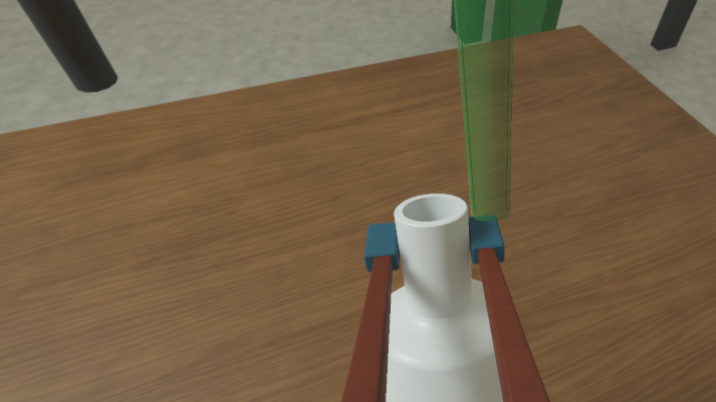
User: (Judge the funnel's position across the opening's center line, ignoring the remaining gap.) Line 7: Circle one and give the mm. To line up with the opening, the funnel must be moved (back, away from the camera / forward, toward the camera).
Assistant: Back, away from the camera, 28.4 mm

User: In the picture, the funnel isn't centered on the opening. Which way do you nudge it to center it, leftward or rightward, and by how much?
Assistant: Leftward, 16.5 mm

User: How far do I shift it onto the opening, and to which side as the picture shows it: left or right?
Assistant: 16.5 mm to the left

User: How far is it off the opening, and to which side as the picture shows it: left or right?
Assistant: 16.5 mm to the right
